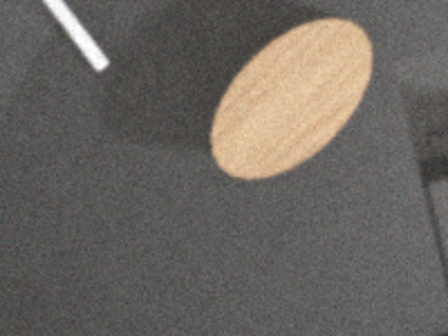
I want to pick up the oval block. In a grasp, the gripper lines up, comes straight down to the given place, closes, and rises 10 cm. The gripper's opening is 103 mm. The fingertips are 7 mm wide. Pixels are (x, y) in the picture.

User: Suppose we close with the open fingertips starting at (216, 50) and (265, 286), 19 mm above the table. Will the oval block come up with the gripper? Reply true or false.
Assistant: false
